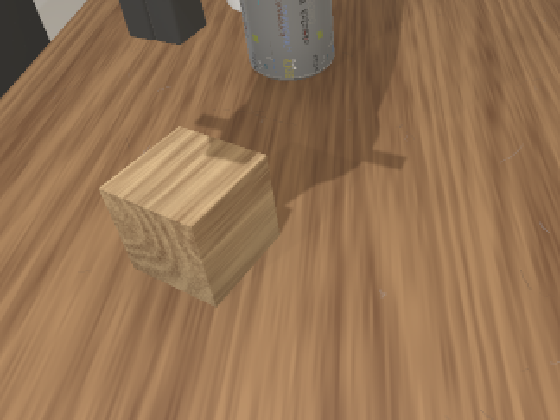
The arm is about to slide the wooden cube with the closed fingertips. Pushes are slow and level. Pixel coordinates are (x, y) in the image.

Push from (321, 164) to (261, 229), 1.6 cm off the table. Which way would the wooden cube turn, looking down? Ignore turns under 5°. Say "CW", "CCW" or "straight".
CW
